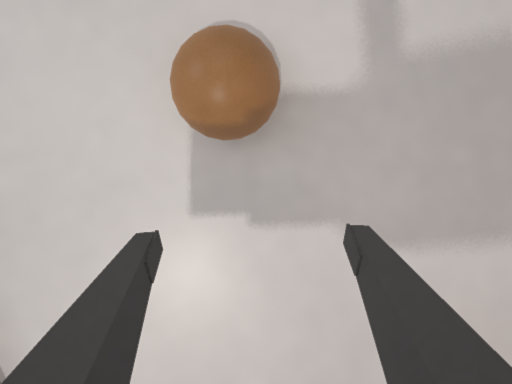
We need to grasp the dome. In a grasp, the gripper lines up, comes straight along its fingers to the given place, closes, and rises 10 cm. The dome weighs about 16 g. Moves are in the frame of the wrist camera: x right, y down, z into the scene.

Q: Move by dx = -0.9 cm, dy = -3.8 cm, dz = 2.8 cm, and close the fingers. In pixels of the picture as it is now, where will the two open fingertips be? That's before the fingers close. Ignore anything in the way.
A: [159, 136] and [304, 132]

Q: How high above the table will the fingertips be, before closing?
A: 0.9 cm

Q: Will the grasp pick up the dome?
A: No
